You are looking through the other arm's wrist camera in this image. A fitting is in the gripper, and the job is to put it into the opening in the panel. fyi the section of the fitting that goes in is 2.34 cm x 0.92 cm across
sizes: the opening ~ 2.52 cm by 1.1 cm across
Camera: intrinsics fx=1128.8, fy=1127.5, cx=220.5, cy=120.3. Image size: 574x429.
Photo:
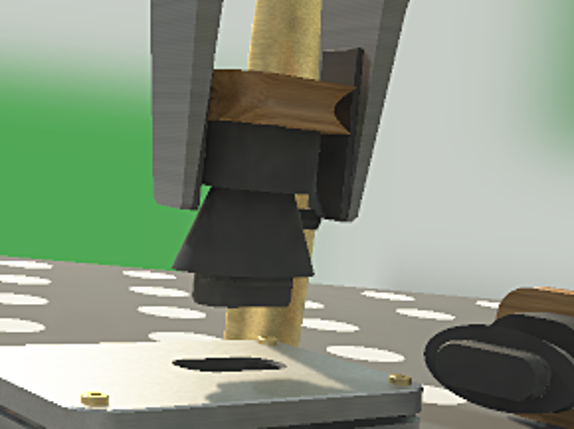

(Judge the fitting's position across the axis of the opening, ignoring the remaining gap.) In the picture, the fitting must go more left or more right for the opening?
More left
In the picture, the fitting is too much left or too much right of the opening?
Too much right
